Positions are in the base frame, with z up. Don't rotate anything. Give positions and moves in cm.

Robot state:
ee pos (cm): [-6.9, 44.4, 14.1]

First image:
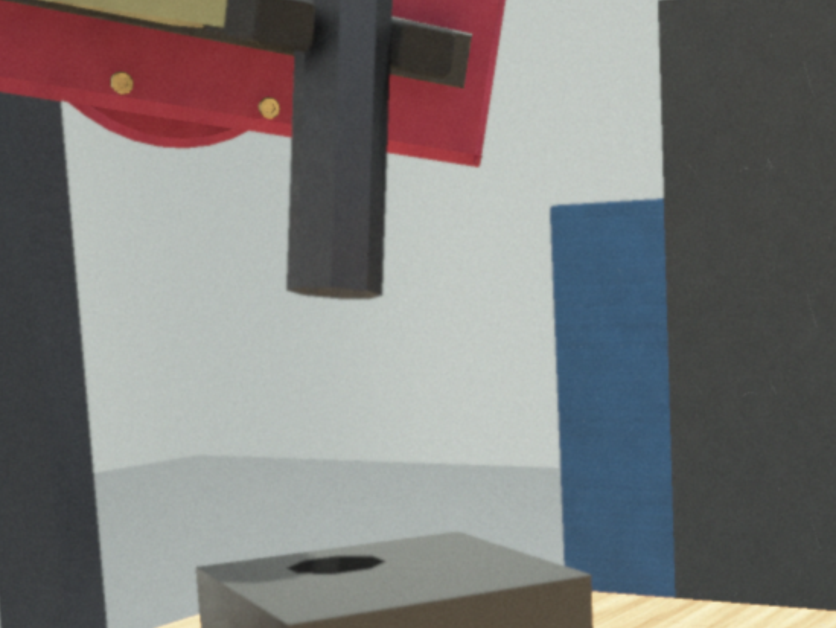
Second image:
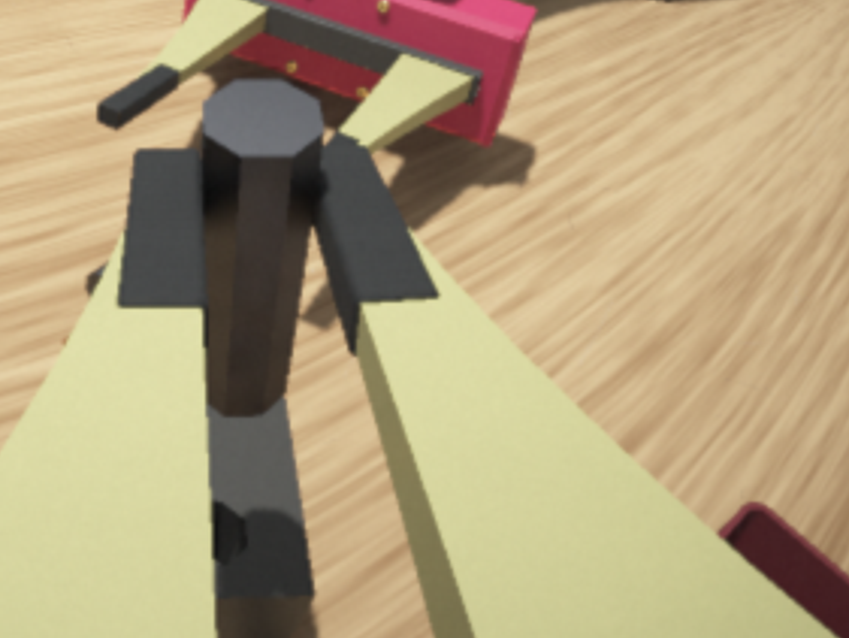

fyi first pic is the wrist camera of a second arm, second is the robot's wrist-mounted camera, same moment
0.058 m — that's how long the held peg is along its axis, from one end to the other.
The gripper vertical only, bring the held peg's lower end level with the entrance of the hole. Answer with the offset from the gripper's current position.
[0.0, 0.0, -4.7]
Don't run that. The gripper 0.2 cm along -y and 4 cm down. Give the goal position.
[-6.9, 44.2, 10.1]
